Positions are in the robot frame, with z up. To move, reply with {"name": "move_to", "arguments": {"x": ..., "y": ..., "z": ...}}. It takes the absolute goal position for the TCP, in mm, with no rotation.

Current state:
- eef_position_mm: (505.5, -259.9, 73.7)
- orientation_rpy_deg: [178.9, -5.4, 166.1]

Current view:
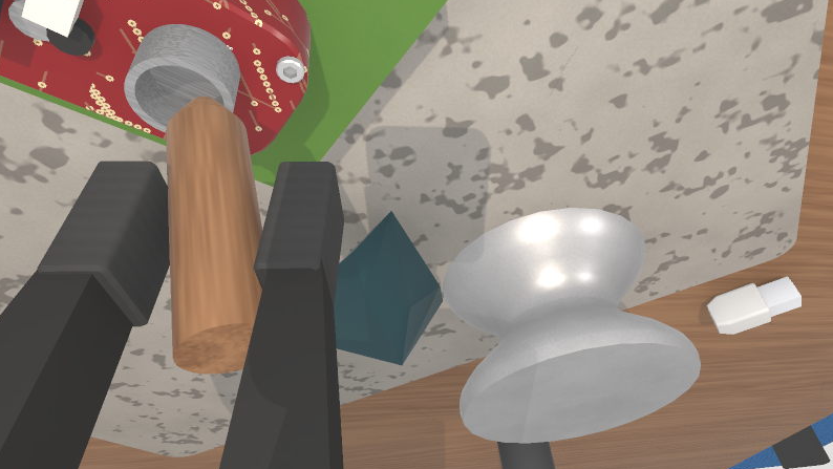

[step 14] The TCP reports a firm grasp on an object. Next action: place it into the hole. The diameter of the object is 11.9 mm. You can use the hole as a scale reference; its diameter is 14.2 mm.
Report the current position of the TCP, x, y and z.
(505.5, -259.9, 73.7)
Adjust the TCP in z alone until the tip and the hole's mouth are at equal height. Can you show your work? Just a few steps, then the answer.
Now at (505.5, -259.9, 73.7)
Move by (0.0, 0.0, -4.2)
x: 505.5 + 0.0 = 505.5
y: -259.9 + 0.0 = -259.9
z: 73.7 - 4.2 = 69.5
So: {"name": "move_to", "arguments": {"x": 505.5, "y": -259.9, "z": 69.5}}
